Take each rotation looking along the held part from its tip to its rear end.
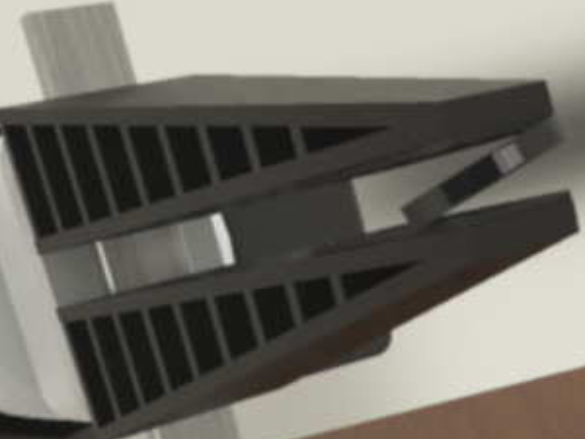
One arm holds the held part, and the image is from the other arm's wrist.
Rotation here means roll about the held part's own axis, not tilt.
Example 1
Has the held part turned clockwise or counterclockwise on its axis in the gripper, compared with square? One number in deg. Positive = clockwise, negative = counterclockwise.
-17.3
